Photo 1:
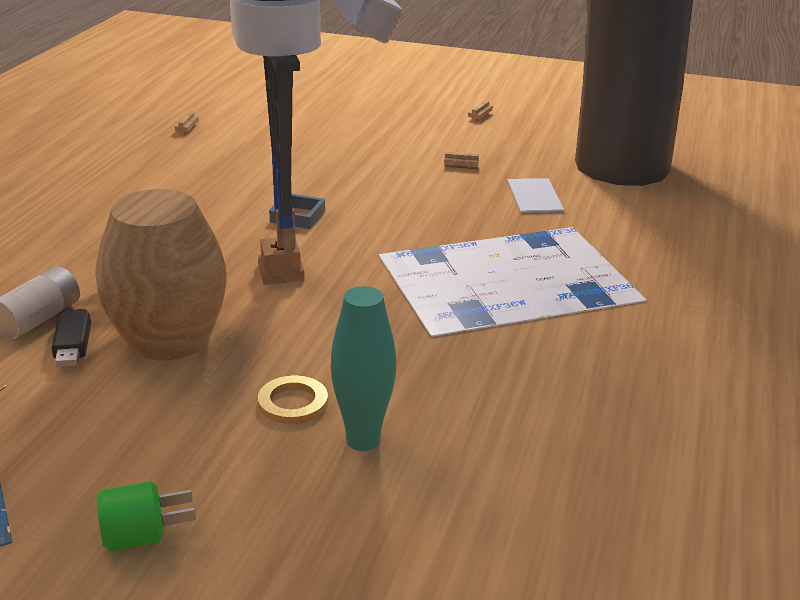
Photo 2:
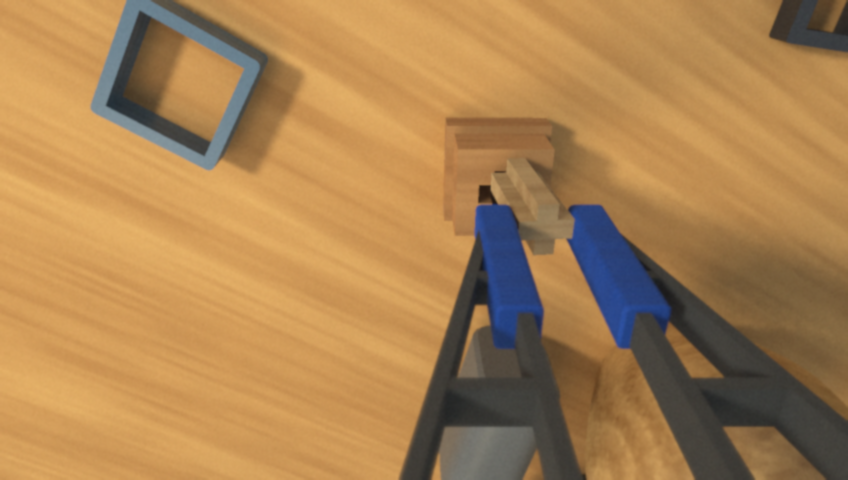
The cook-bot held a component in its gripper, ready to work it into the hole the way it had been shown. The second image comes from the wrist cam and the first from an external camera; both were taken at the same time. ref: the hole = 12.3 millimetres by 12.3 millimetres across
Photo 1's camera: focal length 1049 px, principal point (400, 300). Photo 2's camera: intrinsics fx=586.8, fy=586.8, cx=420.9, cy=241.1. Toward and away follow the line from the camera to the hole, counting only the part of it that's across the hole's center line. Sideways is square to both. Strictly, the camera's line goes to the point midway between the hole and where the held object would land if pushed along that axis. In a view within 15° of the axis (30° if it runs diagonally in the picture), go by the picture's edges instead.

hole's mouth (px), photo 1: (279, 245)
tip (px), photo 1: (286, 245)
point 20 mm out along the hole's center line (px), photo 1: (278, 218)
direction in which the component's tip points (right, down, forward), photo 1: [-0.04, 0.81, 0.58]
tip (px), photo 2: (514, 180)
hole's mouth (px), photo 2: (502, 194)
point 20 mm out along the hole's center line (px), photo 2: (515, 230)
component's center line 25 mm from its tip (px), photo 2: (542, 225)
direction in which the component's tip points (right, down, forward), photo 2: [-0.10, -0.46, 0.88]
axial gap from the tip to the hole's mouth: 0.6 mm
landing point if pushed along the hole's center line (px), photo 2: (513, 179)
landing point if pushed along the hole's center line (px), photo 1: (286, 246)
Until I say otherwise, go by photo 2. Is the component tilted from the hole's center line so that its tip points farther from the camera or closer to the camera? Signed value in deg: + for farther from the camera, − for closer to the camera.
-2
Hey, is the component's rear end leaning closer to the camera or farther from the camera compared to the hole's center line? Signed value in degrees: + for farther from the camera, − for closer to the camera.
2
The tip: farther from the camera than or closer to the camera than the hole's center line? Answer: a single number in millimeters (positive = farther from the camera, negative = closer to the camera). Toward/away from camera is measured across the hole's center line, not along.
-2.6
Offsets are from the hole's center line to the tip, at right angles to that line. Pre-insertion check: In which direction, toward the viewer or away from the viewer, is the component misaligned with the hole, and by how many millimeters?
Toward the viewer, 2.6 mm
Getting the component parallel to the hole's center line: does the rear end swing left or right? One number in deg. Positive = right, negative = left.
-4
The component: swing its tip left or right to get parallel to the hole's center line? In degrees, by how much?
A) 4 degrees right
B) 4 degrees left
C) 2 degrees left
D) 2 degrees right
A
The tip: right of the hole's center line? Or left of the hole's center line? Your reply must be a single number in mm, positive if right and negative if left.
3.8
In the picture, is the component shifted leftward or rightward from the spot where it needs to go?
It's shifted rightward.
